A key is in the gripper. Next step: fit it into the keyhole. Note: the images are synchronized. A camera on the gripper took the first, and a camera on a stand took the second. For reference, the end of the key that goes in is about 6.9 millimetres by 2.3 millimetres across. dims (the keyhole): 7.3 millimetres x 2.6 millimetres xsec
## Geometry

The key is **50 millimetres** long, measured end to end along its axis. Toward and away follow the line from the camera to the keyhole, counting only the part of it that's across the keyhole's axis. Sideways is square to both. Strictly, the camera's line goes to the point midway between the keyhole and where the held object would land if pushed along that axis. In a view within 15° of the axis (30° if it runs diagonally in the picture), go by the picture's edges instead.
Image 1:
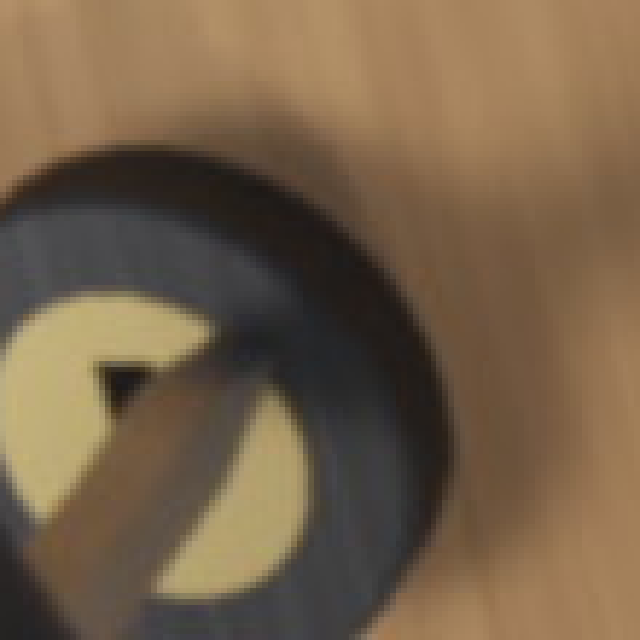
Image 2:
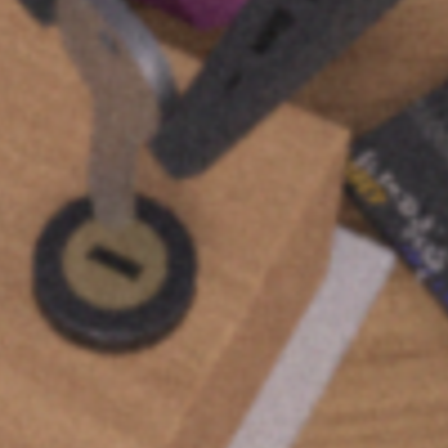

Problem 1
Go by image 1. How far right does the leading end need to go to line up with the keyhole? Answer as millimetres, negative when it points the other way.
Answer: -1
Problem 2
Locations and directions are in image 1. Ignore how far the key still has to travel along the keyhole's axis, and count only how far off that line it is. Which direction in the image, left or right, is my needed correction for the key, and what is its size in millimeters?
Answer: Left, 1 mm
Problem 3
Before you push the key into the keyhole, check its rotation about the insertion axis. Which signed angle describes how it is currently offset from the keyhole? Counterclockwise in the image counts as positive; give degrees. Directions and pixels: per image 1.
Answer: -25°
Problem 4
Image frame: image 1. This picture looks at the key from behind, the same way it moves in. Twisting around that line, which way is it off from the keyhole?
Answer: Clockwise.
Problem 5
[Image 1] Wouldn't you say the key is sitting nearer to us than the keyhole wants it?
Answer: Yes
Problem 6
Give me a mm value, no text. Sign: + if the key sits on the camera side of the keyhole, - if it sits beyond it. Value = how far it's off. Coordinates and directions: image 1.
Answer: 6
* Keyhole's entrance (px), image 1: [146, 446]
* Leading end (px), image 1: [239, 364]
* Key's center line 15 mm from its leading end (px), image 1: [93, 560]
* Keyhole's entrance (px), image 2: [115, 262]
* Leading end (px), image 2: [107, 218]
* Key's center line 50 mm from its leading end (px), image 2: [120, 19]
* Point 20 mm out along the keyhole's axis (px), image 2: [120, 186]
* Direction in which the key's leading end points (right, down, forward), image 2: [0.00, 0.38, 0.93]
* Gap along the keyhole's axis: 0 mm
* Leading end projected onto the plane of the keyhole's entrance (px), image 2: [107, 219]
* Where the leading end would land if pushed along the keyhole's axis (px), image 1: [240, 362]
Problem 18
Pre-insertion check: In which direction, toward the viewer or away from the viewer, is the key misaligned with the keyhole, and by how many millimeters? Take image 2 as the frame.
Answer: Away from the viewer, 6 mm
